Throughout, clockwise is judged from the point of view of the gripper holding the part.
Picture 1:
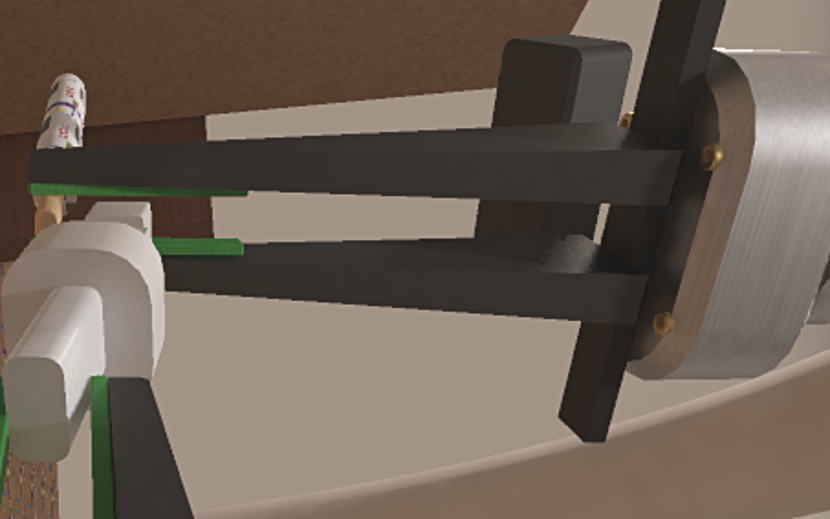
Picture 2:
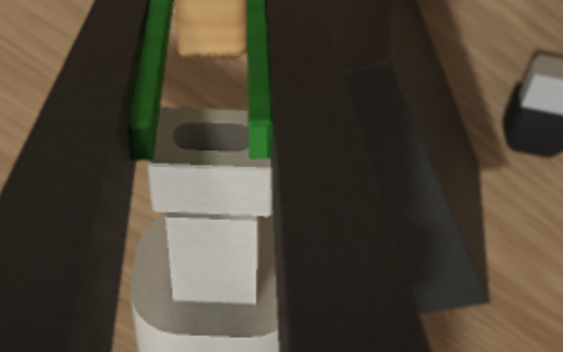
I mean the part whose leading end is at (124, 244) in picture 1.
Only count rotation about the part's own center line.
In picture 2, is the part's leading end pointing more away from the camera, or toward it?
toward
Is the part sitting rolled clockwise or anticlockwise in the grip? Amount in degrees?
anticlockwise, 3.1°
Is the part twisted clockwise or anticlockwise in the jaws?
anticlockwise
